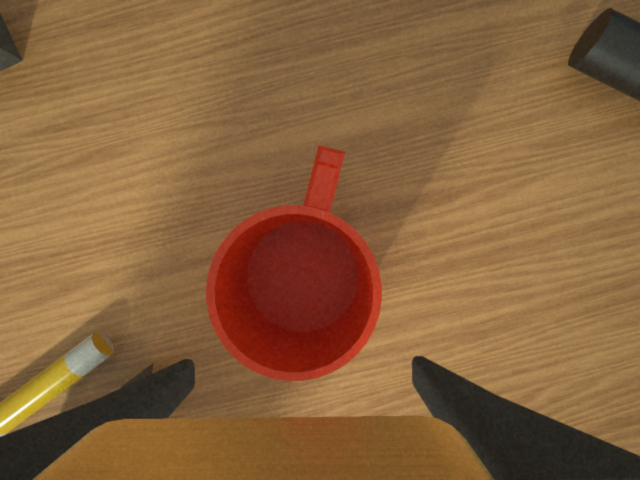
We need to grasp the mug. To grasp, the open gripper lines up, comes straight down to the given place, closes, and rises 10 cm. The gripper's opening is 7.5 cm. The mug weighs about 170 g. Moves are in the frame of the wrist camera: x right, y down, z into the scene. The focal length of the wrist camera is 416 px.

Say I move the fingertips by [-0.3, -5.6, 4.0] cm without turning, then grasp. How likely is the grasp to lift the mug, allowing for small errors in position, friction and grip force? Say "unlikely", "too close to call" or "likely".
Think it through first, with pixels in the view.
Open fingertips: [214, 219] and [383, 216]
Their height above the table: 5.8 cm
Way in: clear.
The fingers overlap it by 1.8 cm from their tips.
Width at the pads: 3.0 cm
Once gripped, the pads press on it head-on.
Weight: about 170 g
Center of mass: [302, 269], 2.5 cm horizontally from the middle of where it's gripped
The pads can hold that.
Answer: likely

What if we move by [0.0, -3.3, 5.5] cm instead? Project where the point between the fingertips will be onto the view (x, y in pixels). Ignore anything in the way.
[307, 267]

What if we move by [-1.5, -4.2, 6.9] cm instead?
[280, 247]

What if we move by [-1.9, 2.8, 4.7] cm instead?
[265, 400]

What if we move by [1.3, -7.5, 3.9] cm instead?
[336, 172]

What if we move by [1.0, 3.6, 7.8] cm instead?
[328, 393]

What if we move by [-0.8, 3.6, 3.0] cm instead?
[285, 434]

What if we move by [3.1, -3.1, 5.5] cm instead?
[371, 271]

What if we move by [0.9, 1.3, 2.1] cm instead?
[327, 387]
